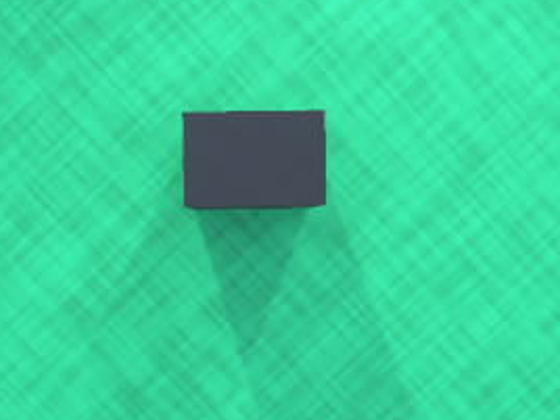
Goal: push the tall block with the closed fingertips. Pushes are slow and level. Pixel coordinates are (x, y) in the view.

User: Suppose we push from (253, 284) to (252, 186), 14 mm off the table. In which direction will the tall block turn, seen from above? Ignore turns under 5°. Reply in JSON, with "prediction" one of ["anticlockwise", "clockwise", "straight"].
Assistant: {"prediction": "straight"}
